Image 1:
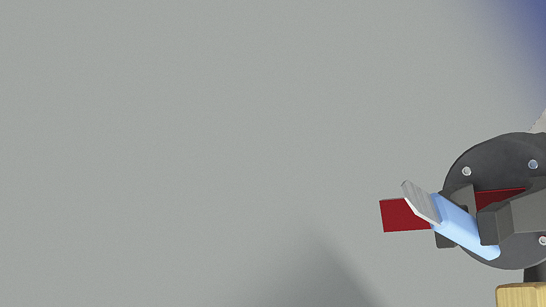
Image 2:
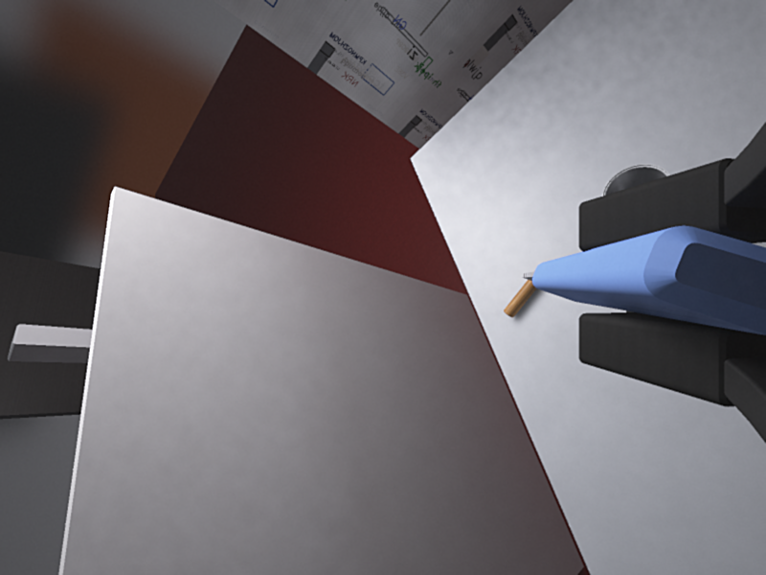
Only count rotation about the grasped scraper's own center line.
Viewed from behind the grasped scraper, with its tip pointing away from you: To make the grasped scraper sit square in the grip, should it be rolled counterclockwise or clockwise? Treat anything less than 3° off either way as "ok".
Counterclockwise
